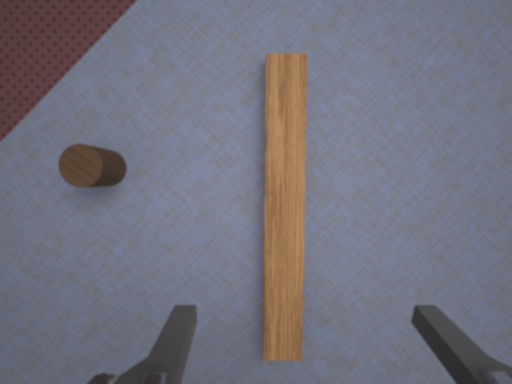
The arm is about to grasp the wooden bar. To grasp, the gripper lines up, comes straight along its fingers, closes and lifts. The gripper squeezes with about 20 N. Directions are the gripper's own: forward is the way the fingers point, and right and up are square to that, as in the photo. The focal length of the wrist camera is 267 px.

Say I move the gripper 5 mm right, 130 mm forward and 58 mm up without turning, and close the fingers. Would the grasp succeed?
No

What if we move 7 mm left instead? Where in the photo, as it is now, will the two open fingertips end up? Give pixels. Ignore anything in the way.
(180, 314) and (396, 314)

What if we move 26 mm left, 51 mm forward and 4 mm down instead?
(171, 257) and (322, 257)
